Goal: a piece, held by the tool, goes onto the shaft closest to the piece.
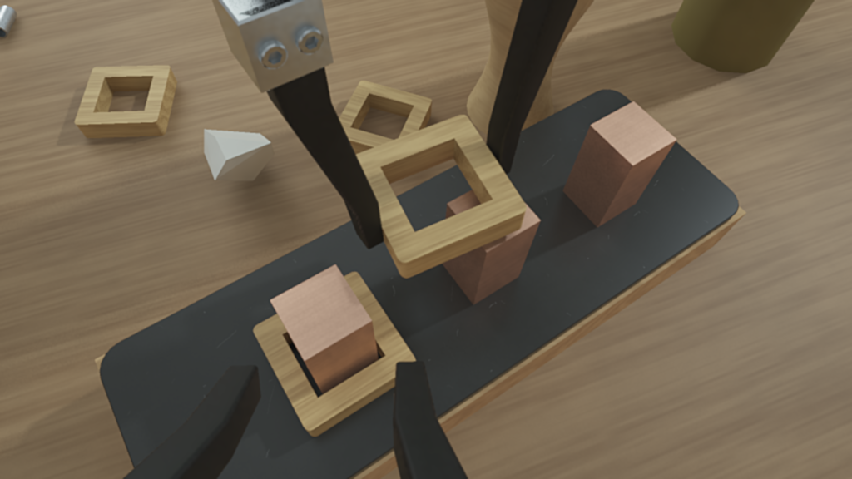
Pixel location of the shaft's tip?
[493, 211]
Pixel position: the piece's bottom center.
[435, 202]
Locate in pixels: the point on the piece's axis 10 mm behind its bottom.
[435, 187]
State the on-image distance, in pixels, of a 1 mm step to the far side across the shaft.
2.2
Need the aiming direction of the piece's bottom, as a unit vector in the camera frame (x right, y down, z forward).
[0.02, 0.47, 0.88]
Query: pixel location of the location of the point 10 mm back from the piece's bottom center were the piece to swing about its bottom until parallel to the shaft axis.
[436, 186]
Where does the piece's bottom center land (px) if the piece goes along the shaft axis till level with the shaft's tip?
[435, 206]
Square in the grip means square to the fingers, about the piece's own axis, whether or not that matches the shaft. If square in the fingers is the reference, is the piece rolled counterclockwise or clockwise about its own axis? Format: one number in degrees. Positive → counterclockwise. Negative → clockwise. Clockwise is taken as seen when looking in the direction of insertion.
-8
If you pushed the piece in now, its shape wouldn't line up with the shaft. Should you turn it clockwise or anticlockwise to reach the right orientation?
Turn it anticlockwise.
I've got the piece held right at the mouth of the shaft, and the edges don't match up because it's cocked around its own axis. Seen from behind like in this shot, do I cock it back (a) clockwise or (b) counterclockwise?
b
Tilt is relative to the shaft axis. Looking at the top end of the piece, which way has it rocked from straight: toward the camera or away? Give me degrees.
Toward the camera, 2°
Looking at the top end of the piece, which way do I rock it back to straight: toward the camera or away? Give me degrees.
Away from the camera, 2°
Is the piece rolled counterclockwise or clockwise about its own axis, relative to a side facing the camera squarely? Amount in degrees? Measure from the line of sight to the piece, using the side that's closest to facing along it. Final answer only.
25° counterclockwise
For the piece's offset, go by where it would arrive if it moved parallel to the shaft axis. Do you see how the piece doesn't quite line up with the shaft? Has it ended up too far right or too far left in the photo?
It's ended up too far left.
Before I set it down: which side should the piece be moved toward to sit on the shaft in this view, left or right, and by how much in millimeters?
Right, 22 millimeters
